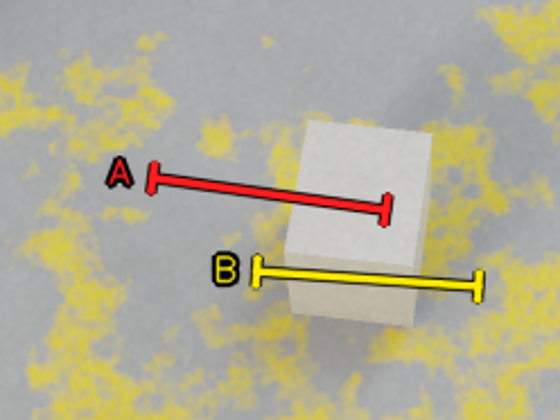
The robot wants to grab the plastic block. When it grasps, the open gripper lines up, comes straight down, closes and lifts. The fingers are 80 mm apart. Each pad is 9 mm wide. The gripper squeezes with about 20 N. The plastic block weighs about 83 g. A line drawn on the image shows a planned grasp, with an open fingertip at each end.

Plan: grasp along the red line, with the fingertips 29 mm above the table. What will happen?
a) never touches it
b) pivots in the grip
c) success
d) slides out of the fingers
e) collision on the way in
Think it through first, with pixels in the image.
Open fingertips: (152, 177) and (385, 210)
Way in: a finger hits the plastic block at (387, 177).
Answer: e
